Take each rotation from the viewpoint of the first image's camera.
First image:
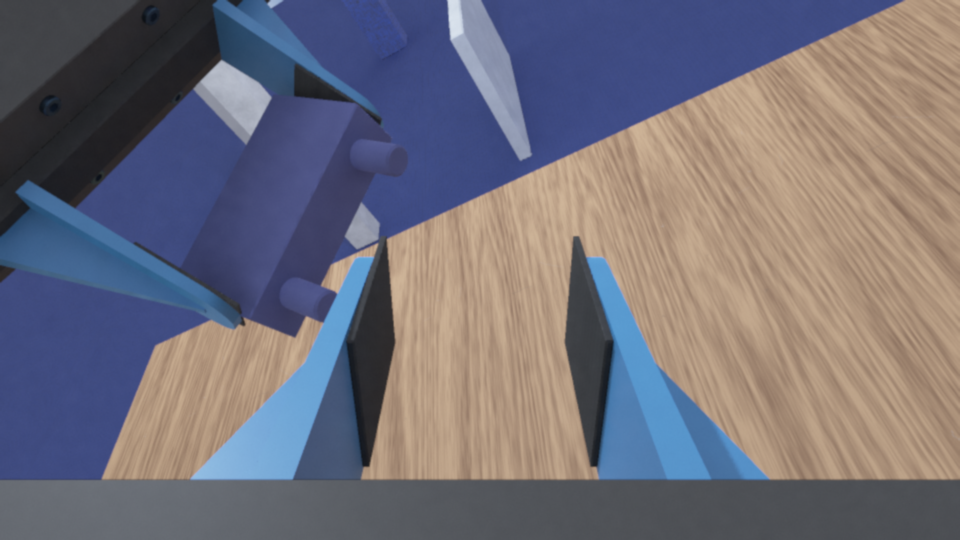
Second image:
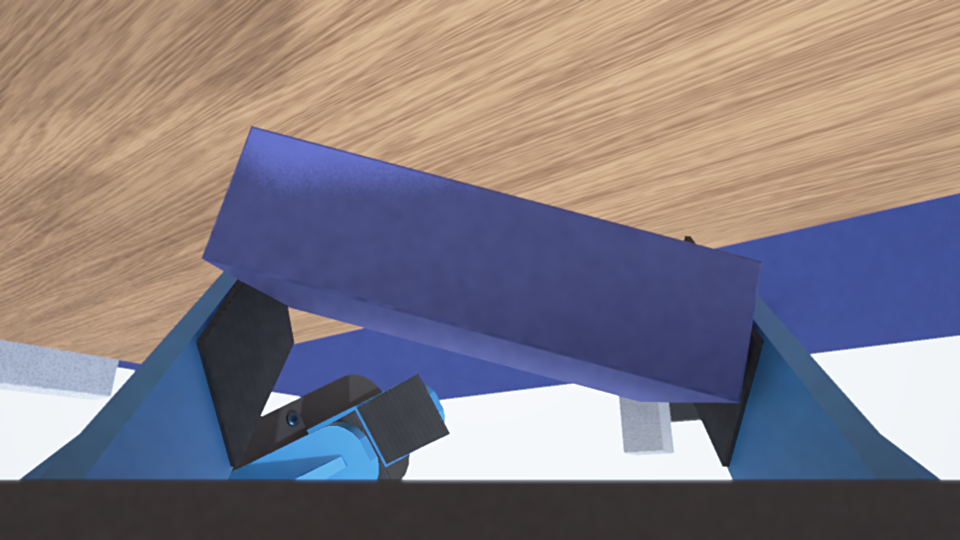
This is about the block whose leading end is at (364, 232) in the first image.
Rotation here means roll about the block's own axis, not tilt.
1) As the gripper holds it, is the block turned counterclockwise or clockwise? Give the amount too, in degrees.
15 deg counterclockwise
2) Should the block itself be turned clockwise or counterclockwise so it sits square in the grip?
clockwise
